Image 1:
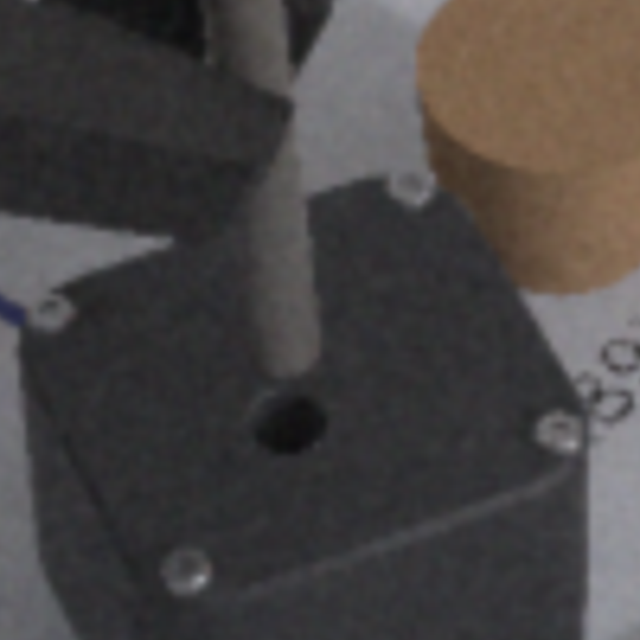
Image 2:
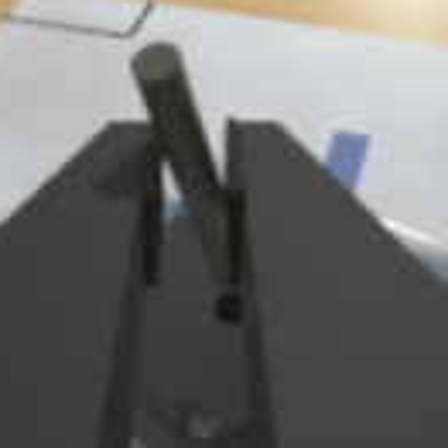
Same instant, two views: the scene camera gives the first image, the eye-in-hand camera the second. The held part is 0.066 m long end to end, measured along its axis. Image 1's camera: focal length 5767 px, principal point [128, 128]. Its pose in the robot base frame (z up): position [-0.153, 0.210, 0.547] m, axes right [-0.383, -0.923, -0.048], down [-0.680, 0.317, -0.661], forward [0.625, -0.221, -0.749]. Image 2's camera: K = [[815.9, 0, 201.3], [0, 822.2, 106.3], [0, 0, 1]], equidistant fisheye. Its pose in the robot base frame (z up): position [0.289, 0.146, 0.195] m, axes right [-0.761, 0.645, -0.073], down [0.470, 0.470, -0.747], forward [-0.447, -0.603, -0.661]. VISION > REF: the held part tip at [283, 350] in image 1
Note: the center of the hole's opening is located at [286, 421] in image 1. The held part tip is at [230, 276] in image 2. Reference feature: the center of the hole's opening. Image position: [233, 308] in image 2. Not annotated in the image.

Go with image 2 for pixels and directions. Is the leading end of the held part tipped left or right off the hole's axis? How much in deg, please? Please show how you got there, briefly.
Leading end at [230, 276]
50 mm back along its center line: [178, 128]
If it were straight, that would be at [217, 102]
The difference has a component of 39.8 px left
At about 5.78 px/mm, that's 39.8 / 5.78 = 6.9 mm
Its top leans asin(6.9 / 50) = 8° that way, so its leading end points right
Answer: right, 8 degrees
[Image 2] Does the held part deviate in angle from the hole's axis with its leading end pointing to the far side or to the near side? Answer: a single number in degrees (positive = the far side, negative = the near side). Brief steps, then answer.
If it were straight, the held part would be seen about 37° from end-on
It's seen about 32° from end-on
Its top leans 37 - 32 = 5° to the near side, so its leading end points to the far side
Answer: 5
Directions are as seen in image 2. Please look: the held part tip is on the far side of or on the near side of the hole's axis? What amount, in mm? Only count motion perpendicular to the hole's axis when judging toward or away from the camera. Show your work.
Image 2: leading end at [230, 276], hole at [233, 308]
Image 1: leading end at [283, 350], hole at [286, 421]
Let g be the gap along the axis, d the offset away from image 2's camera, and s the offset to the right in image 2
s ≈ 0.0 mm
In image 2 it looks 7.0 mm out along the axis: 0.57 g + 0.82 d = 7.0
In image 1 it looks 7.8 mm out along the axis: 0.62 g - 0.22 d - 0.75 s = 7.8
Solving: g = 12.5 mm, d = -0.2 mm
Answer: near side, 0.2 mm
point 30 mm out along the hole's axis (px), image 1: [279, 248]
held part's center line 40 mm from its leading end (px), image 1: [250, 70]
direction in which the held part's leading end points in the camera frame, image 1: [0.10, 0.77, 0.63]
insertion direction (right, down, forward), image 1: [0.05, 0.66, 0.75]
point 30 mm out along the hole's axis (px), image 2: [226, 223]
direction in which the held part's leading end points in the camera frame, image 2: [0.21, 0.66, 0.72]
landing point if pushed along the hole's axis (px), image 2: [233, 308]
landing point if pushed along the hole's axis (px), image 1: [286, 420]
